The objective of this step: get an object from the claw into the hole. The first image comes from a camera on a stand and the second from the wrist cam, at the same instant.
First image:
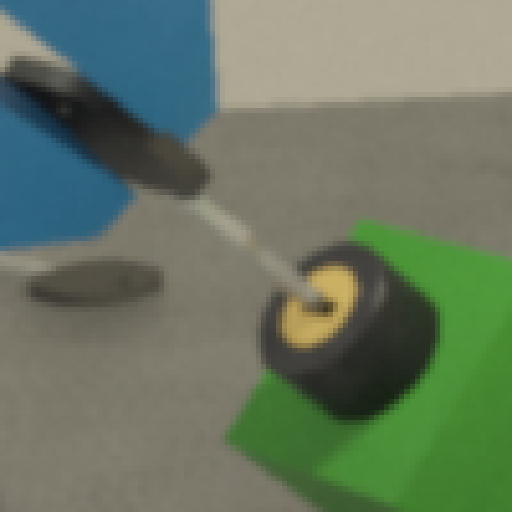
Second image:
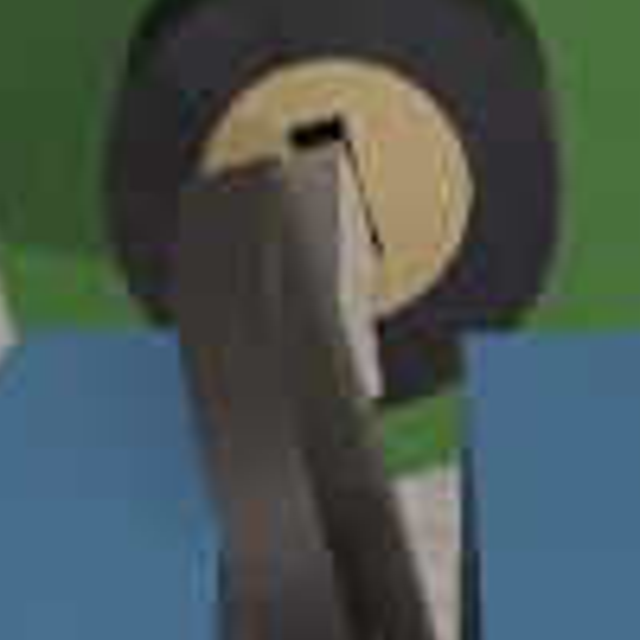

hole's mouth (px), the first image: (319, 306)
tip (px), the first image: (318, 305)
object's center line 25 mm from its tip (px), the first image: (202, 209)
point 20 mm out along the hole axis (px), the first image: (226, 230)
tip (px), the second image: (337, 193)
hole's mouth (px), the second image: (334, 191)
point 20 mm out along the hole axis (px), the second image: (333, 335)
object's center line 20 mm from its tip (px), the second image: (336, 337)
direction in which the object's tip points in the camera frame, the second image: [0.05, -0.10, 0.99]
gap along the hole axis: 0.2 mm
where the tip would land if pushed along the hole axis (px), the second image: (337, 192)
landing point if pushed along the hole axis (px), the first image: (319, 305)
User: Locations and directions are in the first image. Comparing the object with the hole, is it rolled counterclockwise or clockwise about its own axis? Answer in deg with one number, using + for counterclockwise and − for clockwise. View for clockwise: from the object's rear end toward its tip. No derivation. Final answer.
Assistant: 0
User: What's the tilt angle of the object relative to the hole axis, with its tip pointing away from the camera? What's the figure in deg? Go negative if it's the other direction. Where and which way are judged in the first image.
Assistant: 0
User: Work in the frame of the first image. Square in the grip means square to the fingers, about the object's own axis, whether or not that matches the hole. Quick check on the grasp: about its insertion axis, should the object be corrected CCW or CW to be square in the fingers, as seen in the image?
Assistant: CW
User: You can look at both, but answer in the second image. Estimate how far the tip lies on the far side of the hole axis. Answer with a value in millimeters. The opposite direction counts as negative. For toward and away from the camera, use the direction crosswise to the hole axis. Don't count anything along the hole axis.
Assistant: 0.0
